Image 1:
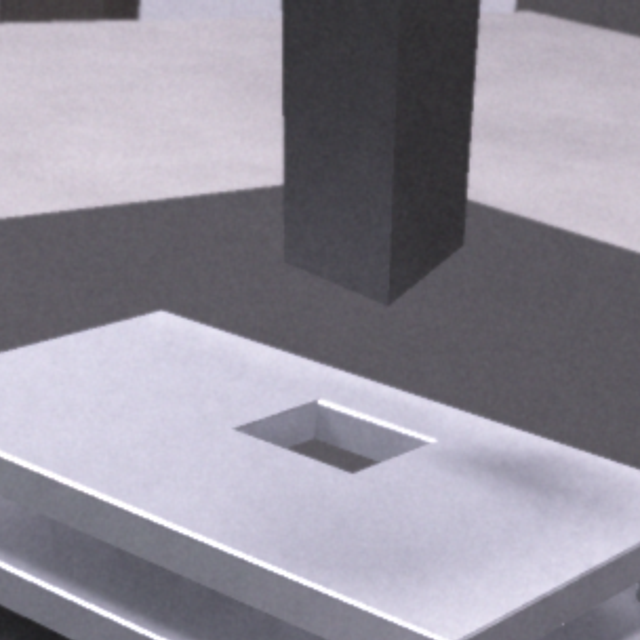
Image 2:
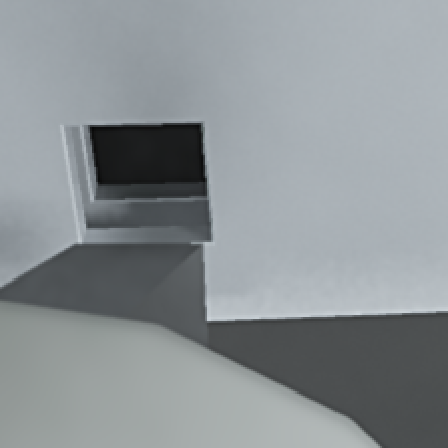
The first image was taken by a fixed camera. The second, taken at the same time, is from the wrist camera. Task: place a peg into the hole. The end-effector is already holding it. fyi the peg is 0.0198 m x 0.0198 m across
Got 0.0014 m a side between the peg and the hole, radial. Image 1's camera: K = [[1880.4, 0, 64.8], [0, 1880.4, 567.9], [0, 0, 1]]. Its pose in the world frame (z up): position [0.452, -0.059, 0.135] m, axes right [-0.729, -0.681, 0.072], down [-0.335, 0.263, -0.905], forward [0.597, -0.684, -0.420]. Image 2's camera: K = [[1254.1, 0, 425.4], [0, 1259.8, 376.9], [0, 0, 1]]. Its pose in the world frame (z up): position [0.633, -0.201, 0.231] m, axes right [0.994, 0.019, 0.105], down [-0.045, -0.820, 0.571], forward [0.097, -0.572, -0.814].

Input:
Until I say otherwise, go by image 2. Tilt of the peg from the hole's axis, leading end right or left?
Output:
right

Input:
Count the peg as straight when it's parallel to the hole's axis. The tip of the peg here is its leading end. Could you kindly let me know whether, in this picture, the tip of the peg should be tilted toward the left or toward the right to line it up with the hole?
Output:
The tip should be tilted toward the left.

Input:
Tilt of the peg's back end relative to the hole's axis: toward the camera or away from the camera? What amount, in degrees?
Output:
toward, 18°

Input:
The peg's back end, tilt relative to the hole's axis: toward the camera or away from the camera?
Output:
toward

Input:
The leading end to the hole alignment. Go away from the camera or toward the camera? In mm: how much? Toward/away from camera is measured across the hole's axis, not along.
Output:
toward, 6.1 mm
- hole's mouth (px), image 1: (334, 434)
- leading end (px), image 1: (373, 253)
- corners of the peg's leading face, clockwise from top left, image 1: (284, 262), (360, 204), (463, 245), (388, 306)
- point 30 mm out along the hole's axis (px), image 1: (360, 250)
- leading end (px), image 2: (143, 306)
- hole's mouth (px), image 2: (140, 187)
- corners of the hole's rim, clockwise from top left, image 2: (63, 127), (201, 123), (212, 243), (82, 247)
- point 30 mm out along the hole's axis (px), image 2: (124, 275)
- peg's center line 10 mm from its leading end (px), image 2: (128, 320)
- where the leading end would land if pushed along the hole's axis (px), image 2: (155, 222)
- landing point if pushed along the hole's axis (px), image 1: (349, 422)
